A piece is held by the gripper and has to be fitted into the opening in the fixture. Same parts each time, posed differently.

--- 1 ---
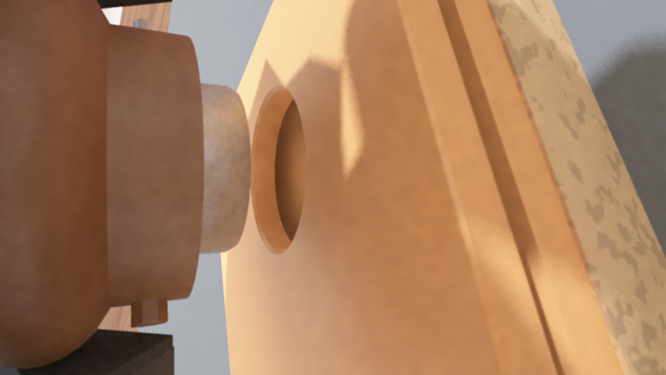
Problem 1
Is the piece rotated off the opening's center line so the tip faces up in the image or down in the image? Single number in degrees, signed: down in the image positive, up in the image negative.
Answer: 0
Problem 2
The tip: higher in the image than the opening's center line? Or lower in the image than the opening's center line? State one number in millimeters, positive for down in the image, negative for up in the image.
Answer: 0
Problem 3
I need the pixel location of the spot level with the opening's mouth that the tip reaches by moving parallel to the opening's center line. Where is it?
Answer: (273, 170)
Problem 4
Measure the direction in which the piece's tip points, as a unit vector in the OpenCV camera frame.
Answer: [0.89, 0.00, 0.45]

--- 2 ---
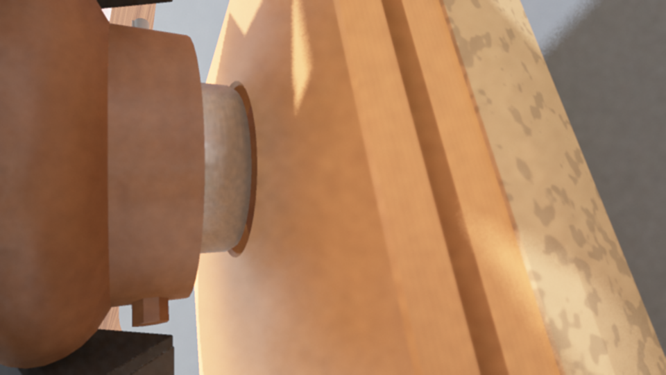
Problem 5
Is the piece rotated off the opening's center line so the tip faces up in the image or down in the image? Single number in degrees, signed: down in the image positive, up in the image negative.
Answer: 0
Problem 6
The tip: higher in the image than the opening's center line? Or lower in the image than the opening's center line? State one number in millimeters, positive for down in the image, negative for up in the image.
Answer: 0
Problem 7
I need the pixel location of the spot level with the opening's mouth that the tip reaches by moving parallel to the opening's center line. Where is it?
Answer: (232, 169)
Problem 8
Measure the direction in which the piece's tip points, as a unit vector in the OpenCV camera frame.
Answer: [0.89, 0.00, 0.46]

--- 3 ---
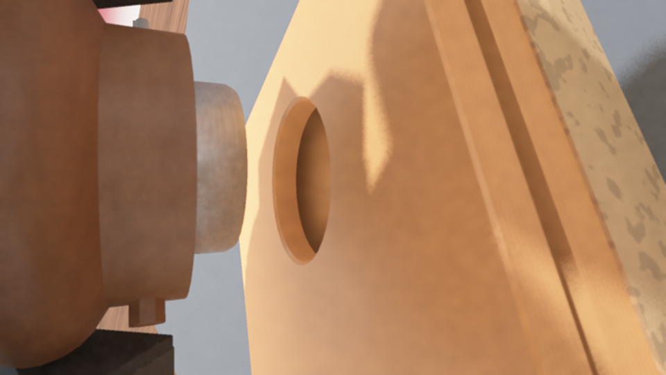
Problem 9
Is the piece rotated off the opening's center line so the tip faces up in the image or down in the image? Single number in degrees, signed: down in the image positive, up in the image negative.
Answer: 0
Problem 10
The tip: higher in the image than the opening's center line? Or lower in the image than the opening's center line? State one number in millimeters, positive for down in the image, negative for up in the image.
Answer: -2
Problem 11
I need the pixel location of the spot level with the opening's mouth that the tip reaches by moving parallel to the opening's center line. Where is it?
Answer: (294, 169)
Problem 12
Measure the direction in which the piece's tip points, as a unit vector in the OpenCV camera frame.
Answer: [0.91, -0.01, 0.42]

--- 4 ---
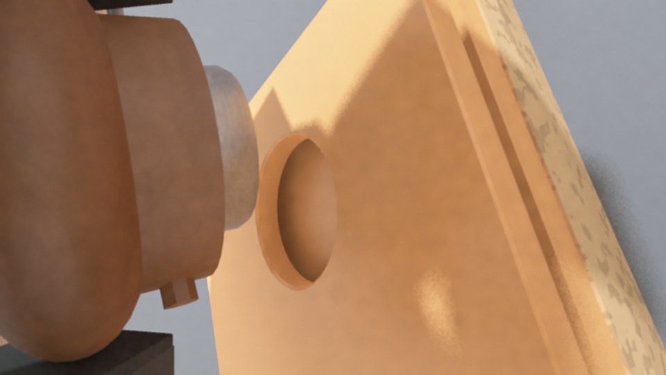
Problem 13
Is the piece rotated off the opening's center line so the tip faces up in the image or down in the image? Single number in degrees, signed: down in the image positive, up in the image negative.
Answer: -8
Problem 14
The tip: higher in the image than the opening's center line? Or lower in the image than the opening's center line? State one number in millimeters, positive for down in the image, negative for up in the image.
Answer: -12
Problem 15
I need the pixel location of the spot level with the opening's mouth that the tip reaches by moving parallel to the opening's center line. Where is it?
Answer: (287, 152)
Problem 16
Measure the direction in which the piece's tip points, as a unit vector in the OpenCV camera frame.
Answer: [0.84, -0.14, 0.52]

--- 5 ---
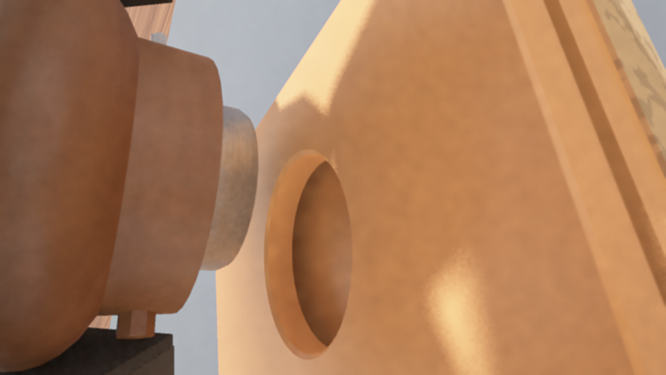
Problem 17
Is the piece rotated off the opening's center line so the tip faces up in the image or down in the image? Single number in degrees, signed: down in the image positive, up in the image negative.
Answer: +4
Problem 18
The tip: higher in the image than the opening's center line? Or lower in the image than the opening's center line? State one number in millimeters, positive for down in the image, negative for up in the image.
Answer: -10
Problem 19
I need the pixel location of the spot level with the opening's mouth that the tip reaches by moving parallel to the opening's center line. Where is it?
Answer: (264, 191)
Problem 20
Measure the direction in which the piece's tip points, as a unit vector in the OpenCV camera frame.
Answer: [0.85, 0.13, 0.51]

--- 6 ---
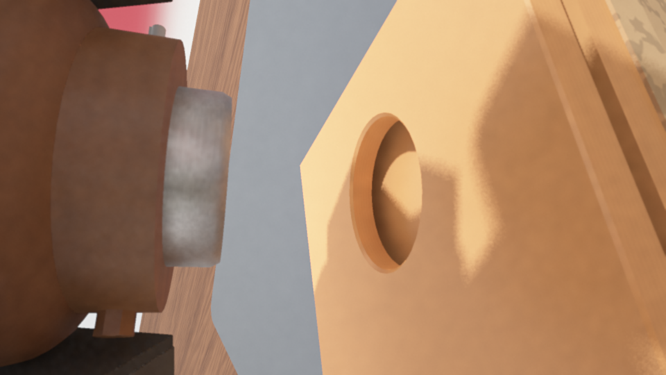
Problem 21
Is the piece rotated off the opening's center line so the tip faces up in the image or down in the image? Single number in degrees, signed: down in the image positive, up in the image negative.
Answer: +4
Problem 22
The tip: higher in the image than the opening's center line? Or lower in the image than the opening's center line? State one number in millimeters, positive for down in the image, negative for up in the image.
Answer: -2
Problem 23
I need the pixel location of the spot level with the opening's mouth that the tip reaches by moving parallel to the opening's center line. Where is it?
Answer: (381, 181)
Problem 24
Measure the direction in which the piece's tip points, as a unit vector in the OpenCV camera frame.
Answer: [0.96, 0.07, 0.27]

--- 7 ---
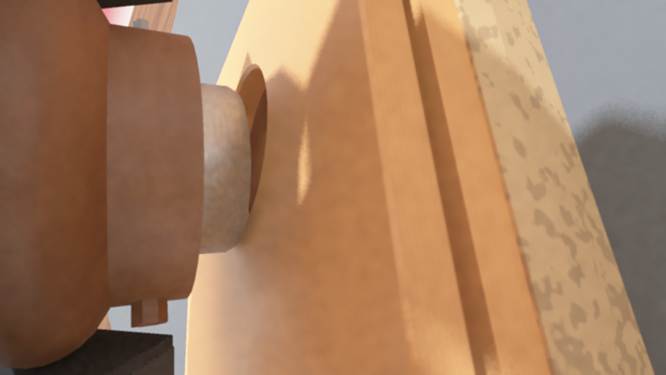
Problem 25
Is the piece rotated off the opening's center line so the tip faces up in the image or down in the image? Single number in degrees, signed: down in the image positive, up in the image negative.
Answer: -6
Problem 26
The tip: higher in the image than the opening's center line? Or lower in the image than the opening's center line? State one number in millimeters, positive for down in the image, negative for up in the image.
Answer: +4
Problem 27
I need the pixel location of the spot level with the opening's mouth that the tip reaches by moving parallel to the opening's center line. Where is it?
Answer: (240, 171)
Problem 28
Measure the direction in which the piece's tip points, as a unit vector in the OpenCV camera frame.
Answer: [0.89, 0.00, 0.45]

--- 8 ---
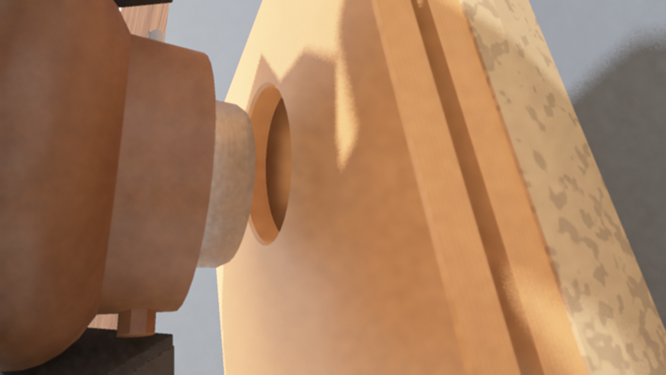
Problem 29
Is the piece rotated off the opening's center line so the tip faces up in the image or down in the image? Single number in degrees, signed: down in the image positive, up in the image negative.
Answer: +6
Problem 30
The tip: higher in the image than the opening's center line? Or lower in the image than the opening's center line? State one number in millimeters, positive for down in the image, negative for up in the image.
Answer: +4
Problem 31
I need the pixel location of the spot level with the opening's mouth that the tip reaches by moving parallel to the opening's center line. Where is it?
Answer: (266, 185)
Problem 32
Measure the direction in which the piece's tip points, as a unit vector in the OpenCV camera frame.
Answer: [0.87, 0.10, 0.49]
